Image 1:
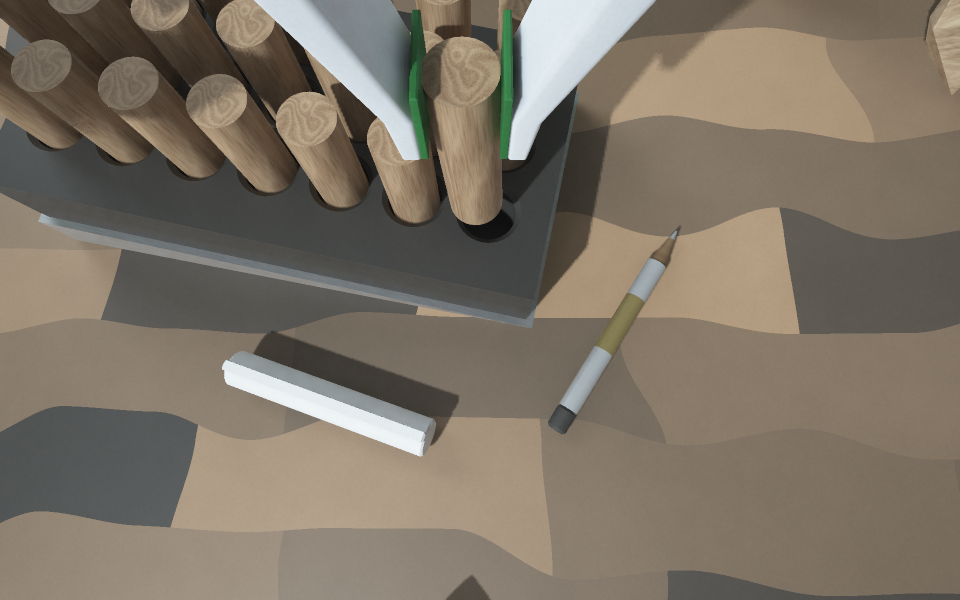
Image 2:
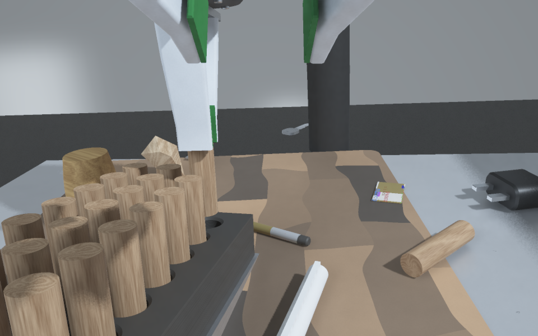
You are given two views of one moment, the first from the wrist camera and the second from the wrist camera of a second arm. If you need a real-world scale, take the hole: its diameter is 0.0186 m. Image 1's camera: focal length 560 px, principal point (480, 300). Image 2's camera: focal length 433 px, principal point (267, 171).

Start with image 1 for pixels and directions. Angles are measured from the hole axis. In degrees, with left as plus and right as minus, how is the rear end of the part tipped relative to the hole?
+2.5°

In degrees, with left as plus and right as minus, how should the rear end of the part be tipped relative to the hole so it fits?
-2.5°

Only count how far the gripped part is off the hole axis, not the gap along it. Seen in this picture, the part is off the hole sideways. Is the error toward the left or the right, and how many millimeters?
Toward the left, 4.1 mm

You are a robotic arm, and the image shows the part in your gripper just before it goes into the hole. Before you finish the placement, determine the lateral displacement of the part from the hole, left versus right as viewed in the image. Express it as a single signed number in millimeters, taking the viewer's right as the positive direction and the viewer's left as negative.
-4.1 mm

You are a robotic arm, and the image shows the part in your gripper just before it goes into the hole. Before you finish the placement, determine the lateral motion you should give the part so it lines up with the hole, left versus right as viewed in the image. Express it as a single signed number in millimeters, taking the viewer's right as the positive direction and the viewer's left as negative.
+4.1 mm
